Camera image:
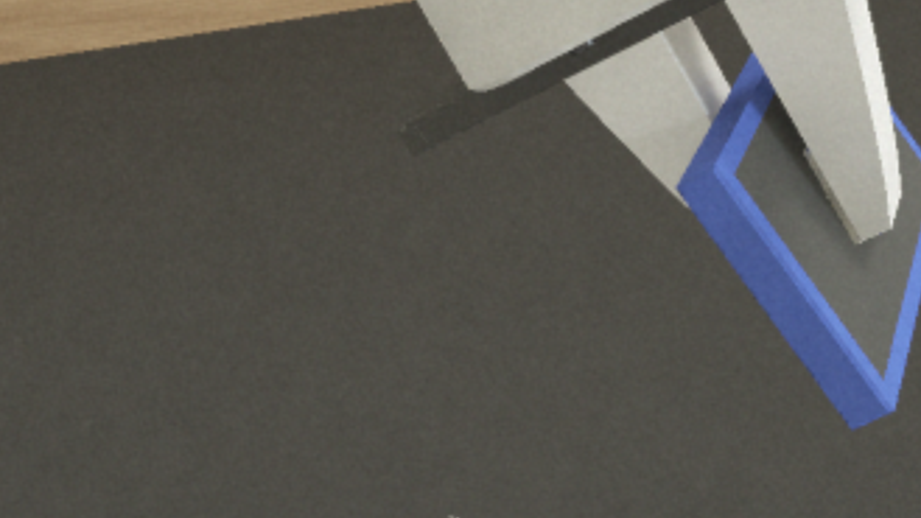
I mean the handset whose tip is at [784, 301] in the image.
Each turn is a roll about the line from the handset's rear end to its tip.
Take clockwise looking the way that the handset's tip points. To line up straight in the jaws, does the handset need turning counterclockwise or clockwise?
Counterclockwise
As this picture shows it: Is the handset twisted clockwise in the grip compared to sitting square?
No
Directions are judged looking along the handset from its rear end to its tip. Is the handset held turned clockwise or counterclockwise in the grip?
Clockwise
